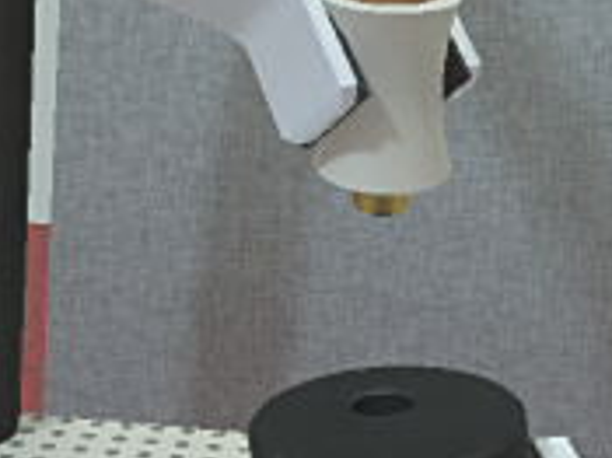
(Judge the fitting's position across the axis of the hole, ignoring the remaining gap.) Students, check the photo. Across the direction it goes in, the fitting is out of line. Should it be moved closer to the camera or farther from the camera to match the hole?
Closer
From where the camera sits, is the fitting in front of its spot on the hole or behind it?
behind
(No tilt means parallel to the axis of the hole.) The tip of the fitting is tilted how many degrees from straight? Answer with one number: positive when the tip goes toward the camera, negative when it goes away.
-15.7°
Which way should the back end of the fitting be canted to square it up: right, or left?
It should be canted left.
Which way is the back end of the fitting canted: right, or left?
It's canted right.
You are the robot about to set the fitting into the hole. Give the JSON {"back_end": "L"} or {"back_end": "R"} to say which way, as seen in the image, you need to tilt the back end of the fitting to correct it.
{"back_end": "L"}
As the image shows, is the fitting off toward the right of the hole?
Yes
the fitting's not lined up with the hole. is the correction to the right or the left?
to the left
